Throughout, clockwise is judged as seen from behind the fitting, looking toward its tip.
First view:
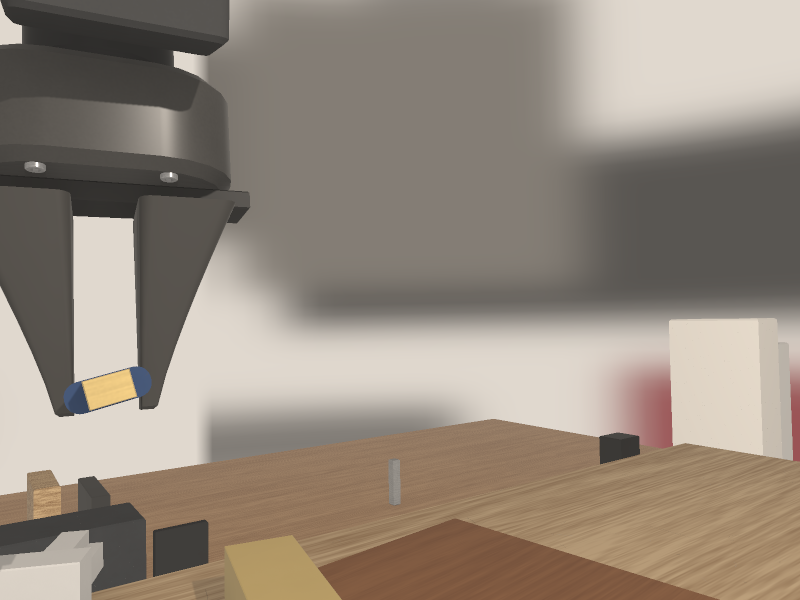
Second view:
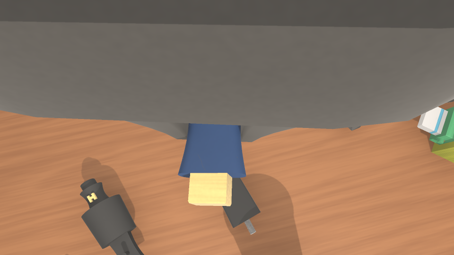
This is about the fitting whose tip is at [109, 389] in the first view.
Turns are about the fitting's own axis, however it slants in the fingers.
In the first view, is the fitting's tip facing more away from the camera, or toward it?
Toward
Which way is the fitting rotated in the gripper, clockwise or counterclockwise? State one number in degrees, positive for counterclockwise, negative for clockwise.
-13
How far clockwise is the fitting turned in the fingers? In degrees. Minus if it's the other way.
+13
